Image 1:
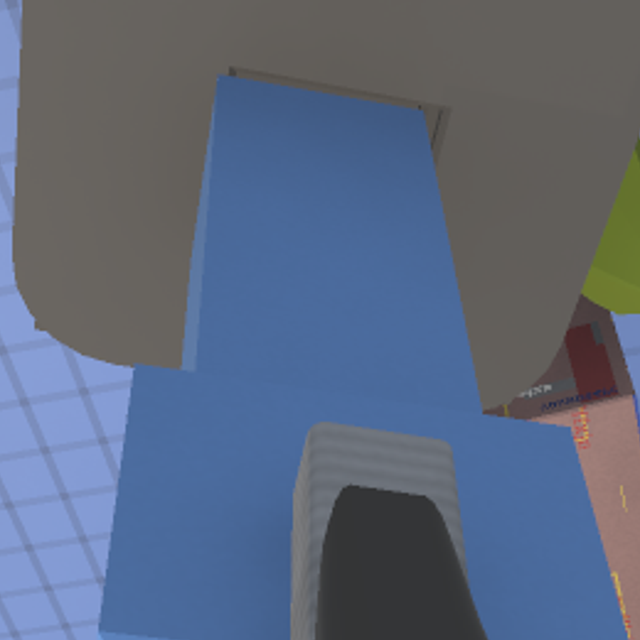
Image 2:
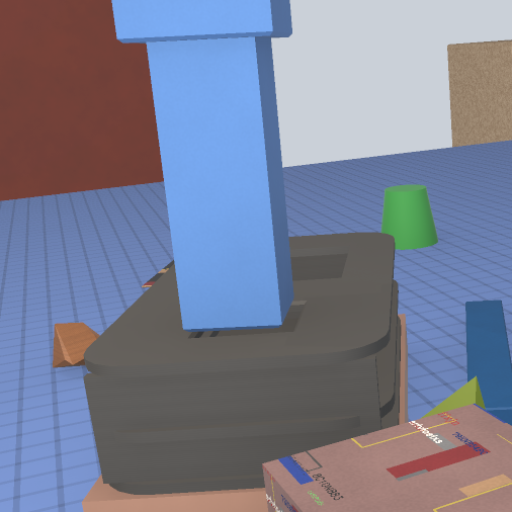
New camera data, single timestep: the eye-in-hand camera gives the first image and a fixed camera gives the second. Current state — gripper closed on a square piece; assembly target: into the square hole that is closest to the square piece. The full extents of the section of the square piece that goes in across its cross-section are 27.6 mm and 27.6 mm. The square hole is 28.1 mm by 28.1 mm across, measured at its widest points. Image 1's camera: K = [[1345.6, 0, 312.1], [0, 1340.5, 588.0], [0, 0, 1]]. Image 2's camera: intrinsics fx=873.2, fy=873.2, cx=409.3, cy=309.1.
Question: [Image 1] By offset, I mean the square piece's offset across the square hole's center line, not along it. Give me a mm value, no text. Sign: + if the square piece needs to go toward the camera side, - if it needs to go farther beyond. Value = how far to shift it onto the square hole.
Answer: -1

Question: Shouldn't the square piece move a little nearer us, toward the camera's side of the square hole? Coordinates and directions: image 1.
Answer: No

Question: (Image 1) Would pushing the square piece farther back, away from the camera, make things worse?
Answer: No

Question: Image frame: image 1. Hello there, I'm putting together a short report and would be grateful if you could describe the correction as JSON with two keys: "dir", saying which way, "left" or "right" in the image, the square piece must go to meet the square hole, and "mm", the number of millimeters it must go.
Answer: {"dir": "right", "mm": 3}

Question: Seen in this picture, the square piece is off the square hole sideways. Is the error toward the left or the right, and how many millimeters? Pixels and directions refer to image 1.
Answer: Toward the left, 3 mm

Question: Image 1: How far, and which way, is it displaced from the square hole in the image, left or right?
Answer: 3 mm left
